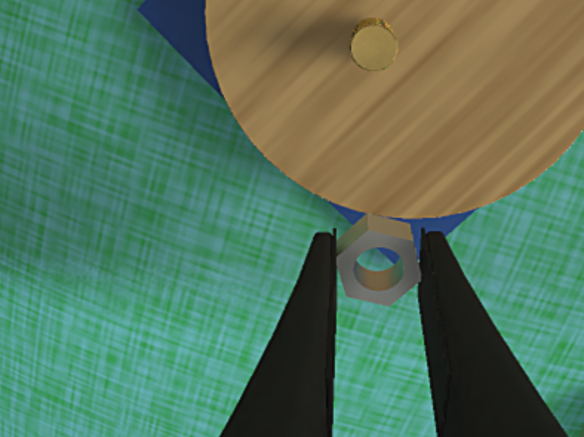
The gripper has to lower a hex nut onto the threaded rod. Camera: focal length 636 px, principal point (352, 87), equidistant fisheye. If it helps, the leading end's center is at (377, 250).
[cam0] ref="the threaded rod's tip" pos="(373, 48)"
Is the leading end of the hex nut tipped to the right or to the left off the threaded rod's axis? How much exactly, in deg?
Left, 1°
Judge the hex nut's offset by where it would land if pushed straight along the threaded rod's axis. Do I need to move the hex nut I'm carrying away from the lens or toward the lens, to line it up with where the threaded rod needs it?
I need to move it toward the lens.
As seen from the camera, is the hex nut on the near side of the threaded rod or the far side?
far
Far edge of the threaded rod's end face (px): (375, 71)
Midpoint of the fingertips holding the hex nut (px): (378, 262)
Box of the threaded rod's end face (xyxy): [350, 24, 397, 71]
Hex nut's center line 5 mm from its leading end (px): (378, 261)
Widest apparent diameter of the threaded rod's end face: 48 px
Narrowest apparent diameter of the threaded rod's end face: 47 px
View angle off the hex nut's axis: 28°
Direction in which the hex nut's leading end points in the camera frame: [0.00, -0.22, 0.98]
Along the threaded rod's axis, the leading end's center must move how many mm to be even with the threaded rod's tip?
Can't tell exactly from nearly end-on: probably 0 to 9 mm. A look from the side would settle it.
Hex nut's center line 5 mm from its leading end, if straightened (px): (377, 260)
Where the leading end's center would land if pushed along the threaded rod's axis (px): (377, 246)
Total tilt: 3°
